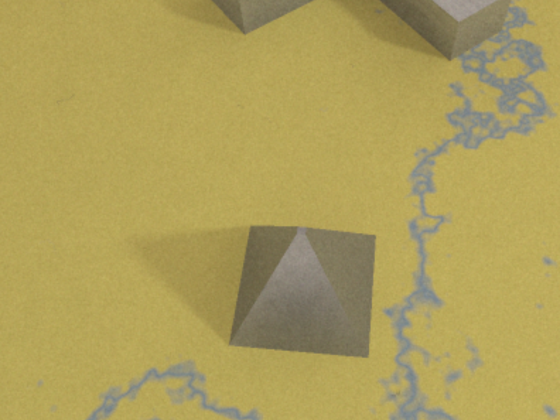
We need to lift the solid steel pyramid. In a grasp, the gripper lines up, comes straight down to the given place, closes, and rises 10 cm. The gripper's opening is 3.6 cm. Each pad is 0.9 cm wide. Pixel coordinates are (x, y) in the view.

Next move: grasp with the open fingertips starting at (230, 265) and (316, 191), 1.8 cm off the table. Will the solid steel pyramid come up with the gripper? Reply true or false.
false
